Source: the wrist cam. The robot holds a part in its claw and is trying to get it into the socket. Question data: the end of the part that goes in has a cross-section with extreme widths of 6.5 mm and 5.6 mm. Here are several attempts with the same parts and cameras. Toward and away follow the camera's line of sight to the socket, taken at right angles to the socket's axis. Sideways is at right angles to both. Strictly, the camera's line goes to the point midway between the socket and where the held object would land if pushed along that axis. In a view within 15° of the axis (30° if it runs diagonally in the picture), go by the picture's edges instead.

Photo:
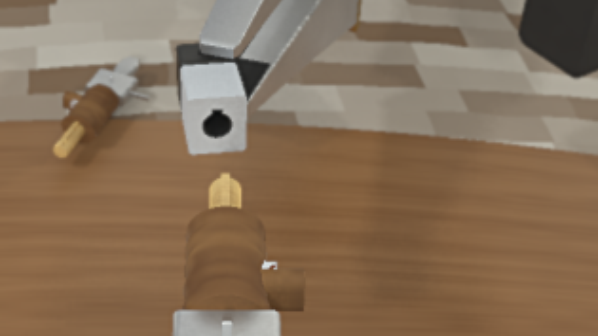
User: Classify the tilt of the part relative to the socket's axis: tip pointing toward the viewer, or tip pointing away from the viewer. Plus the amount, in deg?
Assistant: 2 deg away
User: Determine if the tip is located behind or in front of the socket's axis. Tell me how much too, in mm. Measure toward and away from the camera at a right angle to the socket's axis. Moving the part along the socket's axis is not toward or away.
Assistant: 4.5 mm in front
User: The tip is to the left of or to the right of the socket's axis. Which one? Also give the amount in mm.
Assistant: 1.3 mm left
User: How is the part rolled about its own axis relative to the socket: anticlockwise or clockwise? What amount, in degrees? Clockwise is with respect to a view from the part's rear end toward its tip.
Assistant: 0 deg
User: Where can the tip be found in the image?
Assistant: [225, 188]
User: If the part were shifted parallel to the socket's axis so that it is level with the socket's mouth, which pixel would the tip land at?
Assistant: [206, 109]
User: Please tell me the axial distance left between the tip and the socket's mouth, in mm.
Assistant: 27.6

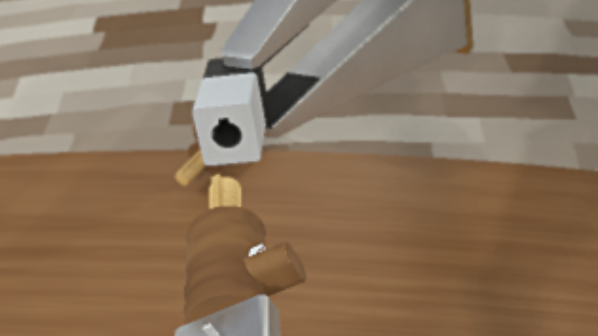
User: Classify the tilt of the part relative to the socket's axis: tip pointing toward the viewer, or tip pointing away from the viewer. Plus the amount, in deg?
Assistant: 2 deg toward
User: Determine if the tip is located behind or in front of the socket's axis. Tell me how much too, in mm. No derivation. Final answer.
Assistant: 3.8 mm in front
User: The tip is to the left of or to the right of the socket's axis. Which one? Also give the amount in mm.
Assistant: 1.9 mm right
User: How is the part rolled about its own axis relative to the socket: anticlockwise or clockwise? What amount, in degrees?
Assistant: 19 deg anticlockwise
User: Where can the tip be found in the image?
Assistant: [225, 188]
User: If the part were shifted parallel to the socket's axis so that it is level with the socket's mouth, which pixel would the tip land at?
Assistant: [239, 121]
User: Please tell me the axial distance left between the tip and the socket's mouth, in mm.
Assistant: 25.5

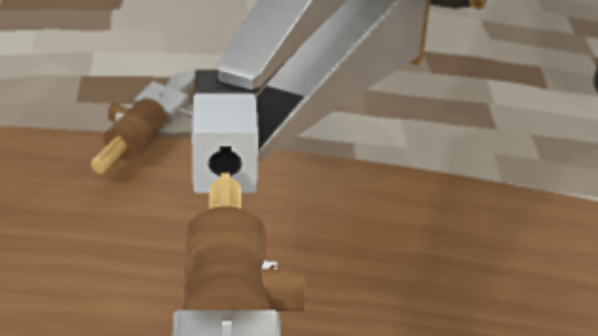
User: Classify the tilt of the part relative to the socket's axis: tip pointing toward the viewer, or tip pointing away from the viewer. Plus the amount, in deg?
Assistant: 0 deg
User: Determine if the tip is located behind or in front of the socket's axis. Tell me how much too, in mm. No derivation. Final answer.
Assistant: 0.0 mm
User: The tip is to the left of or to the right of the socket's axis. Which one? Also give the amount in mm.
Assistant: 0.0 mm
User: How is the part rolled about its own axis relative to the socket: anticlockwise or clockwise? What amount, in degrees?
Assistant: 0 deg
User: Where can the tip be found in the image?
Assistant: [225, 188]
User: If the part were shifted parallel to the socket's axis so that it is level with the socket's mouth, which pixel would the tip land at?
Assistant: [225, 163]
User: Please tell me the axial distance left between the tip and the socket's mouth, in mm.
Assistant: 8.1

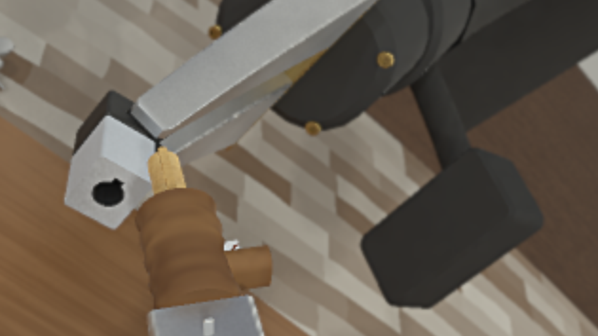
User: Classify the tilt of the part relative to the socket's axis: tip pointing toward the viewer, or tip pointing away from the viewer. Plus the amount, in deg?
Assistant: 6 deg toward
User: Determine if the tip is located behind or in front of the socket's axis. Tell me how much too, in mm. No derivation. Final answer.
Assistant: 14.6 mm in front
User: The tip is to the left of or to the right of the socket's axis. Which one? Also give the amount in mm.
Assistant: 9.5 mm right
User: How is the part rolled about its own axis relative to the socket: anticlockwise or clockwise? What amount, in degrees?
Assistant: 38 deg anticlockwise
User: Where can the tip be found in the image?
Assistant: [162, 161]
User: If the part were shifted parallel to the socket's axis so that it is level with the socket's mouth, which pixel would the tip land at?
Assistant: [163, 135]
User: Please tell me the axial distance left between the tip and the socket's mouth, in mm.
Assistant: 8.6

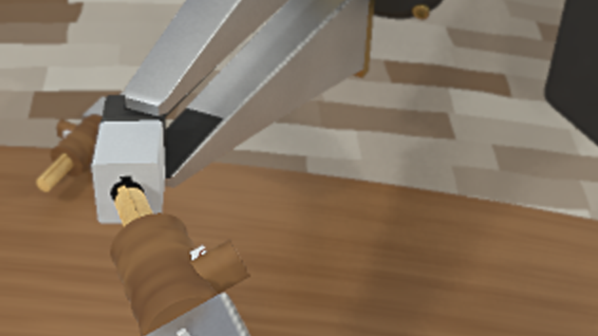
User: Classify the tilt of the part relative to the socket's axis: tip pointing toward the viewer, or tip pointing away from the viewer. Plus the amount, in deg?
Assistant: 4 deg away
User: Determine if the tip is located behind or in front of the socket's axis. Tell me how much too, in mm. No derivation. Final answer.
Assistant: 2.1 mm in front
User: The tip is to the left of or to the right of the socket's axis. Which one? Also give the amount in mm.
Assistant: 0.5 mm right
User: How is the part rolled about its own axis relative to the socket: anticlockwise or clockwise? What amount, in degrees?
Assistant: 23 deg anticlockwise
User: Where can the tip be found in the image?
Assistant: [129, 200]
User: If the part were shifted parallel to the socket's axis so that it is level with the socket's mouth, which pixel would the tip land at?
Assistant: [131, 184]
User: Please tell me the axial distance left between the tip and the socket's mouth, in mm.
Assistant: 4.6

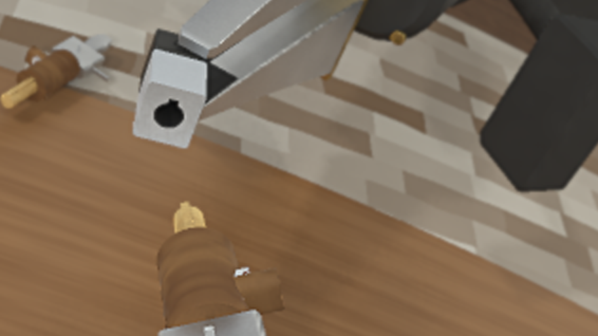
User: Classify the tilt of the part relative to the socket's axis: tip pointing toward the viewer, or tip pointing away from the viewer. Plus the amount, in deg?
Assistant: 8 deg away
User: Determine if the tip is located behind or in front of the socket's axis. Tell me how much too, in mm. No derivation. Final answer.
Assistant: 3.9 mm behind
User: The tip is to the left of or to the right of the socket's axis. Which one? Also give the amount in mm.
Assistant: 5.0 mm right
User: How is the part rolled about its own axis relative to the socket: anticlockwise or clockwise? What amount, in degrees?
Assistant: 28 deg anticlockwise
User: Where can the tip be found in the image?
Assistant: [188, 218]
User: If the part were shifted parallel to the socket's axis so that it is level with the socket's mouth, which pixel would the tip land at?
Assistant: [191, 132]
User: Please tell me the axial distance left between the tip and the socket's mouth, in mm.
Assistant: 29.2

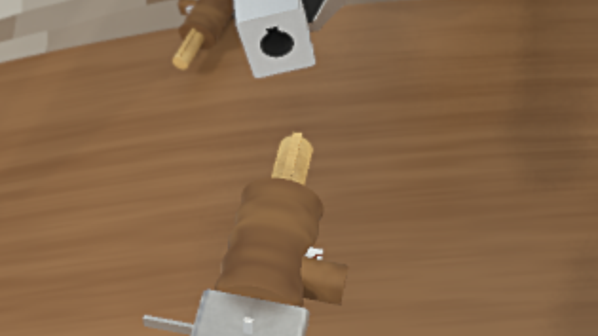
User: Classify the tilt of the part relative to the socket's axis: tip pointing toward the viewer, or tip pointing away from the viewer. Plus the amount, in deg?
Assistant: 2 deg toward
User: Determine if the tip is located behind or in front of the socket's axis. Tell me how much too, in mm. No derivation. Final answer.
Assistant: 4.7 mm behind
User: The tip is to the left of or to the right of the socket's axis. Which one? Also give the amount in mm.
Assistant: 0.6 mm right
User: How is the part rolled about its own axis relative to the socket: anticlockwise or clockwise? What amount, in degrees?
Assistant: 16 deg clockwise
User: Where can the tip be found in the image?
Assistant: [296, 146]
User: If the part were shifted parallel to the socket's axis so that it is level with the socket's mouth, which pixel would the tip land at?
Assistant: [283, 62]
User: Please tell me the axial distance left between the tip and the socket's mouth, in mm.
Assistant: 24.3

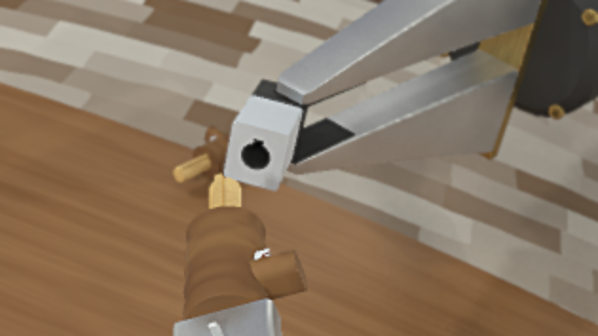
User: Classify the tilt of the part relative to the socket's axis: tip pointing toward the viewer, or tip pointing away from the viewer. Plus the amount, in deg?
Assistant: 0 deg
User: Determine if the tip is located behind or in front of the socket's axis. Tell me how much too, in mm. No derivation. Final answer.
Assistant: 6.3 mm in front
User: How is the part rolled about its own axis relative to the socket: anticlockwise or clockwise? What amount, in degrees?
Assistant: 29 deg anticlockwise
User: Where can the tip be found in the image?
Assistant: [225, 188]
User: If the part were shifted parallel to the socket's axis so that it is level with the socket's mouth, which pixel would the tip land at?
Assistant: [259, 128]
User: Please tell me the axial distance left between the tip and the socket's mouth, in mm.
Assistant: 26.7
